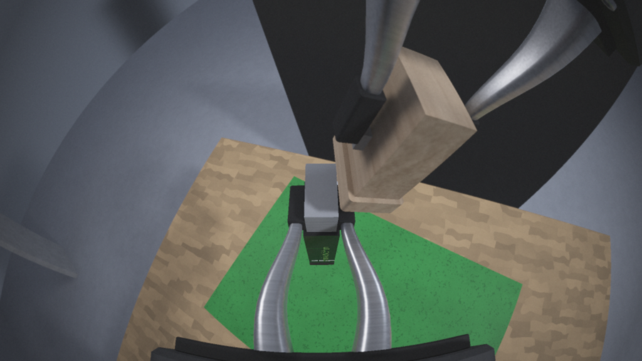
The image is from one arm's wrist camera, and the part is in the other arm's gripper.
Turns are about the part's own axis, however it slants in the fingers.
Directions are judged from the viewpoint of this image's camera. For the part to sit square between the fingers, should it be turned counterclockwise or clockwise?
counterclockwise

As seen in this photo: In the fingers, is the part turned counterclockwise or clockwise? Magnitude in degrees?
clockwise, 3°

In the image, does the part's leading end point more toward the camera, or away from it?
away
